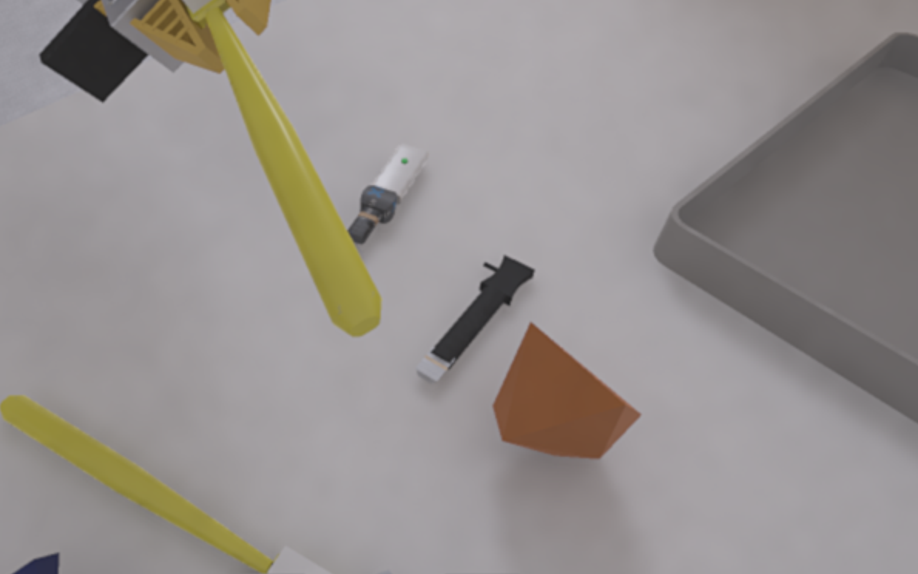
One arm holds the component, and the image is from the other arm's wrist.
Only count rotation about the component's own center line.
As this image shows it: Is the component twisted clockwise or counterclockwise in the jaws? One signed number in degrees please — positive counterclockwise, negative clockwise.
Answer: -10
